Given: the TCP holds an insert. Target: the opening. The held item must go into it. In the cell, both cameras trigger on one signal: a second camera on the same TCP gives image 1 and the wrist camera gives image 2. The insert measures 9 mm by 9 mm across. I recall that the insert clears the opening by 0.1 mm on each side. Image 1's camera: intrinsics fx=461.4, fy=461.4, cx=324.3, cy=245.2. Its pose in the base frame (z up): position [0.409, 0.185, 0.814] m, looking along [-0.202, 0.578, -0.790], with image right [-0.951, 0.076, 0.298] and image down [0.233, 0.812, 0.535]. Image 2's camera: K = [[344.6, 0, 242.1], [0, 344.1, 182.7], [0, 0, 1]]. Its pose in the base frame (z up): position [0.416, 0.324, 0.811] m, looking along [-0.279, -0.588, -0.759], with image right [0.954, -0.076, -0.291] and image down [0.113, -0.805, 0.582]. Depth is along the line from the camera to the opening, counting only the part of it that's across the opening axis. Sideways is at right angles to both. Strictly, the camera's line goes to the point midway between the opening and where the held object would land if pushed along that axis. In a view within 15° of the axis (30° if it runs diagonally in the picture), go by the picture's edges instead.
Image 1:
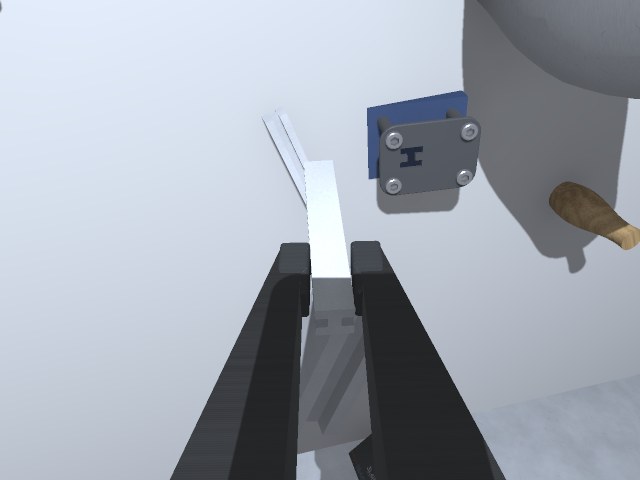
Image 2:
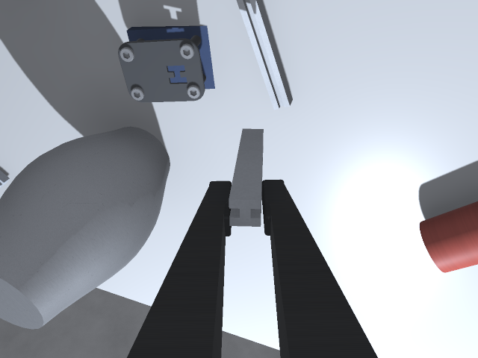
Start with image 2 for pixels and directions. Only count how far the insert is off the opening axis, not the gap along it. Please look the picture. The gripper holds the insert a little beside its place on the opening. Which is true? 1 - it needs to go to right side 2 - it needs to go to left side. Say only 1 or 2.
2

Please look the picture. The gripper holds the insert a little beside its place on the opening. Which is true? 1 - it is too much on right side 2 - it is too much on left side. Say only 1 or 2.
1

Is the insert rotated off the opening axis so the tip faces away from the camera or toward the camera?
away
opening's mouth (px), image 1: (411, 158)
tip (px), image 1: (318, 172)
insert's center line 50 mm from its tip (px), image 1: (331, 291)
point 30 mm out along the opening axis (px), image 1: (433, 192)
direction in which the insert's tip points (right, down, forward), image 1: [-0.07, -0.68, 0.73]
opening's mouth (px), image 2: (176, 74)
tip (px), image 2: (253, 138)
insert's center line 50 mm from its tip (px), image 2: (246, 196)
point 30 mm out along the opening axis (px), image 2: (159, 98)
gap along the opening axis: 3.8 cm
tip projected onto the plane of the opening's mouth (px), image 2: (258, 103)
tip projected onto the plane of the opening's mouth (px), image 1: (308, 129)

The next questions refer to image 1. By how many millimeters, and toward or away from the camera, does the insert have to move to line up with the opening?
30 mm away from the camera.

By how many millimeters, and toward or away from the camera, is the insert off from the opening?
30 mm toward the camera.

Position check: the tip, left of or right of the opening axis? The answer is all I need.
left

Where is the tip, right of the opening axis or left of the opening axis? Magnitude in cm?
left, 3.2 cm
